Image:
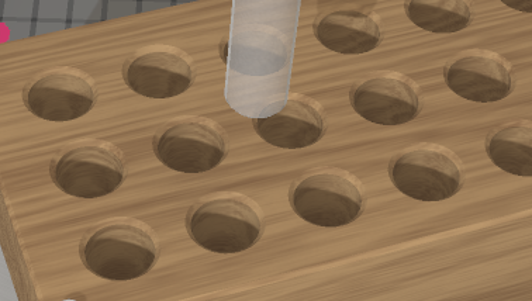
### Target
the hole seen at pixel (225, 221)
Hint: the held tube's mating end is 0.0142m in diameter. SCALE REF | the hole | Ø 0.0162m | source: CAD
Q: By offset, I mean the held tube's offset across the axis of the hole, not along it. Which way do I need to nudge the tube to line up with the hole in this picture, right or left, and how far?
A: Left, 5.7 mm

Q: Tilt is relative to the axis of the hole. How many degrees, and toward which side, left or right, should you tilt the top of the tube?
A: 2.3 degrees, left

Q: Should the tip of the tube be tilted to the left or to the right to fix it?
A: The tip should be tilted to the right.

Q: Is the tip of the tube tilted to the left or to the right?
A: The tip is tilted to the left.

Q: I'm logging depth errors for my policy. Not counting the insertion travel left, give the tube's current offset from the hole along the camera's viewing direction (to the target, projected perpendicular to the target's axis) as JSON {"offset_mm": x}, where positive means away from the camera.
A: {"offset_mm": 15.0}

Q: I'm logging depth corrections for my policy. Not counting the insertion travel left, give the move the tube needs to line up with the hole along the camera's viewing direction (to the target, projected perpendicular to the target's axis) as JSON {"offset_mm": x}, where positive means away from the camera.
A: {"offset_mm": -15.0}
